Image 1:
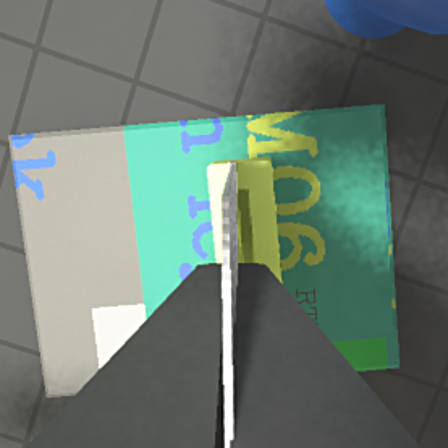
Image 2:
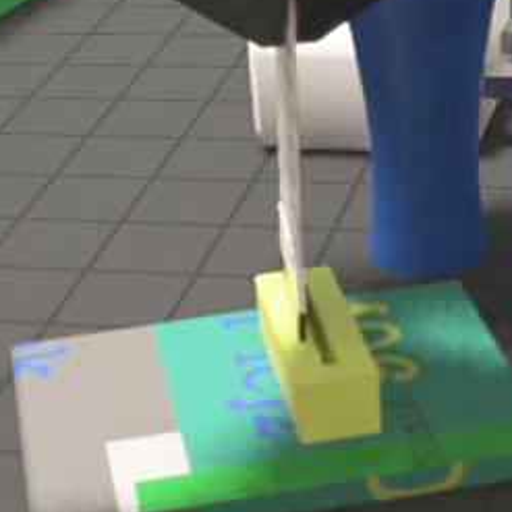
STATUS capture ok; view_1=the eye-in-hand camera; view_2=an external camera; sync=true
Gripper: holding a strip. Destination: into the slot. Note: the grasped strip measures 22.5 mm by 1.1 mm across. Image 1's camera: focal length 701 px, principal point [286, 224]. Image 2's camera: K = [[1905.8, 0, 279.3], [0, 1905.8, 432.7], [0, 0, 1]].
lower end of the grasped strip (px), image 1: [234, 230]
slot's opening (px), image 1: [247, 258]
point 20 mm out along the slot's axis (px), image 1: [242, 290]
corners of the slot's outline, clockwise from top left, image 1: [236, 189], [246, 188], [259, 325], [249, 326]
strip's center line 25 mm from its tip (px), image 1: [232, 258]
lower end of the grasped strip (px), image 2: [293, 304]
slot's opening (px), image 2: [313, 322]
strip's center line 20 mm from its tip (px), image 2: [288, 162]
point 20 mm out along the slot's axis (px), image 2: [303, 181]
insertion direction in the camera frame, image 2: [0.07, 0.86, 0.51]
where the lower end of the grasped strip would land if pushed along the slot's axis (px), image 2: [293, 307]
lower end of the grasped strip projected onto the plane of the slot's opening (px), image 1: [234, 229]
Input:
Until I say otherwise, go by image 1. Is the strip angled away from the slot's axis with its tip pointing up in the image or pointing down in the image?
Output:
down
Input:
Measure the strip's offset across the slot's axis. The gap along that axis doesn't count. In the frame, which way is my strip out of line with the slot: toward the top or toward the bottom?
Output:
top
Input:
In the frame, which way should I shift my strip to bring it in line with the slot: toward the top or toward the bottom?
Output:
bottom
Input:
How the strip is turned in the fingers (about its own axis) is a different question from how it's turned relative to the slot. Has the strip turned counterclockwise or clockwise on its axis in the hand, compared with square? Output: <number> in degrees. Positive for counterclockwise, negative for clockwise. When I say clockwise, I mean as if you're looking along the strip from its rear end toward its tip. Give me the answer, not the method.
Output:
0
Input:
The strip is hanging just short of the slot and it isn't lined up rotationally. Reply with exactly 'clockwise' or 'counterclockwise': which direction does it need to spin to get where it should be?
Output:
counterclockwise
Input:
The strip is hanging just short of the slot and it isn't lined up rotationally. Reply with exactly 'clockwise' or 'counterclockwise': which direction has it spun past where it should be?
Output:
clockwise
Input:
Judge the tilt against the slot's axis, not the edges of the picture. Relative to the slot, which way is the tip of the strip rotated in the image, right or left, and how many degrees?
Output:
Left, 3 degrees
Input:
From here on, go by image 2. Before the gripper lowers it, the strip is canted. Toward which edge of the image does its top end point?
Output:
Right
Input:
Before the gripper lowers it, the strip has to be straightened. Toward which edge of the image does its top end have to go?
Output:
Left
